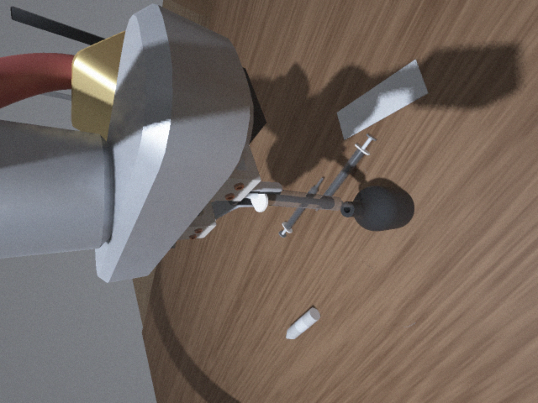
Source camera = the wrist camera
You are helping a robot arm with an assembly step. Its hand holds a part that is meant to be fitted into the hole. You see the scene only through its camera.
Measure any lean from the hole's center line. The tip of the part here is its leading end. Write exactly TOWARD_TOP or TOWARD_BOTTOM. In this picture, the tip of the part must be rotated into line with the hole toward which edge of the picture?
TOWARD_TOP

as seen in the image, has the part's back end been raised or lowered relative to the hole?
it's been raised.

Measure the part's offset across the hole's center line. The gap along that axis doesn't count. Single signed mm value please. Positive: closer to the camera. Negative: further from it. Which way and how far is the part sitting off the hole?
3.7

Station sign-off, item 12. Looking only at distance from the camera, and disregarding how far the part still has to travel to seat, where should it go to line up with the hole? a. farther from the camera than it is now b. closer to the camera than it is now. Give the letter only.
a

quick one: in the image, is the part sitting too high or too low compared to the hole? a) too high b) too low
a

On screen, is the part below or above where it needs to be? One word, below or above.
above
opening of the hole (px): (347, 209)
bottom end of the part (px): (350, 205)
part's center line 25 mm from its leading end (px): (331, 203)
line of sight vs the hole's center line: 33°
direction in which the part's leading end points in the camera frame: [0.77, 0.07, 0.64]
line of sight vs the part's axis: 32°
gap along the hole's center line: 0.3 mm
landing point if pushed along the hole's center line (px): (351, 205)
